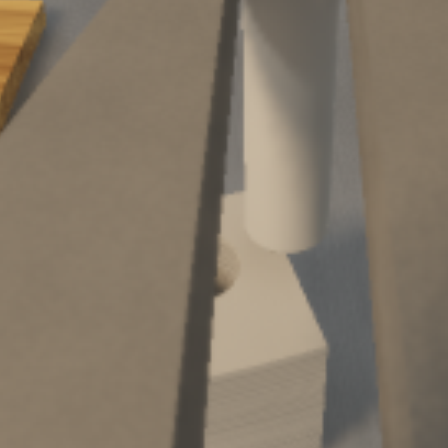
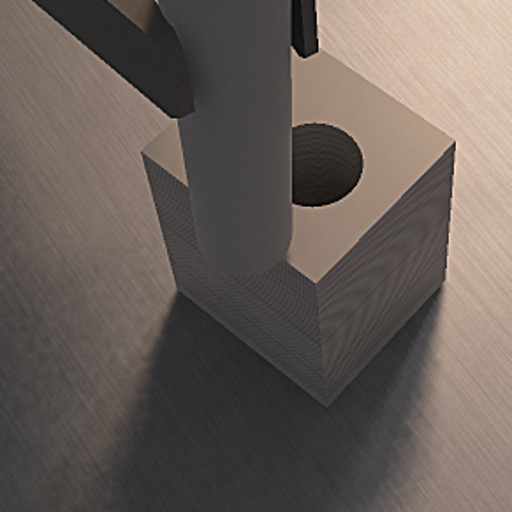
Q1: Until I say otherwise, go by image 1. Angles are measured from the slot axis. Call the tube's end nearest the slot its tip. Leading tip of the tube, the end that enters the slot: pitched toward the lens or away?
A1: Toward the lens
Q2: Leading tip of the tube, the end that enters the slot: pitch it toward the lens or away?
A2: Away
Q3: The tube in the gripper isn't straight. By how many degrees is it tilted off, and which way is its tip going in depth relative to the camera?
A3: 8°, tip toward the camera
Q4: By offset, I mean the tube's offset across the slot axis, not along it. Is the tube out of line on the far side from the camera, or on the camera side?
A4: On the far side from the camera, 5.7 mm.
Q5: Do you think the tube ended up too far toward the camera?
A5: No
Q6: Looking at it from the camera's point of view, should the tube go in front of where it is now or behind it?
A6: front
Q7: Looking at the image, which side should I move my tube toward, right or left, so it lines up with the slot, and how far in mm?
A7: Left, 17.5 mm
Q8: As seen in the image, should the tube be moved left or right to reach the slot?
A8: Left
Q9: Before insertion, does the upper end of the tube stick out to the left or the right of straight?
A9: right
